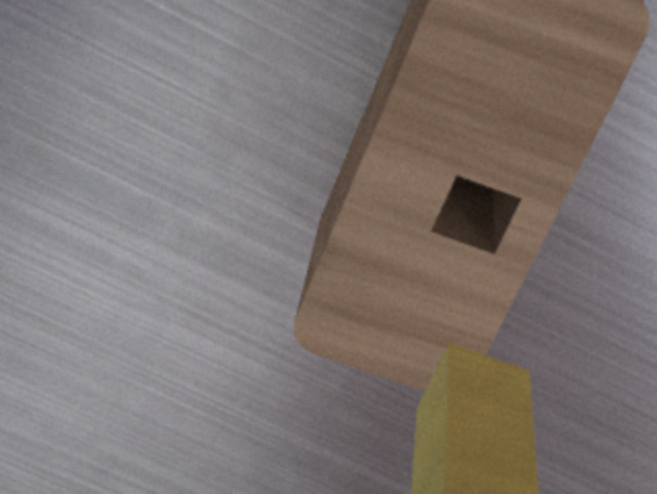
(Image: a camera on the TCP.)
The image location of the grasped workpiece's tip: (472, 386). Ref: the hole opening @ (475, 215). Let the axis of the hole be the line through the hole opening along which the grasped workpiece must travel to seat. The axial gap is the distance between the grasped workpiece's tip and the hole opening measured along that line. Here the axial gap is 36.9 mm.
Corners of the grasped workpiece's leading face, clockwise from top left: (450, 343), (524, 369), (493, 427), (421, 403)
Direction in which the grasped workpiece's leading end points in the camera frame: [0.02, -0.34, 0.94]
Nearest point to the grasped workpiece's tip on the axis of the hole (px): (477, 372)
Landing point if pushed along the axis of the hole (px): (472, 227)

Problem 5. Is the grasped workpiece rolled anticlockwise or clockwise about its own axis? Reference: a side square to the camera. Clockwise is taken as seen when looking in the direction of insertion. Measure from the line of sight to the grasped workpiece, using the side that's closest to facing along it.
Clockwise

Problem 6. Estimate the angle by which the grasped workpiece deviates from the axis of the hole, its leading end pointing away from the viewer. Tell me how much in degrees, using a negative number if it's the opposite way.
0

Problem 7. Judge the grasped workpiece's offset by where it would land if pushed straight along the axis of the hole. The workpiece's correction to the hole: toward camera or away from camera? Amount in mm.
Toward camera, 2.1 mm.

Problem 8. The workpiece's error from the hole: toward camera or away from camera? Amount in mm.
Away from camera, 2.1 mm.

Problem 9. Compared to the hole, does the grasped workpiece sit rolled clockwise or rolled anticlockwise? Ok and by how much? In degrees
0°
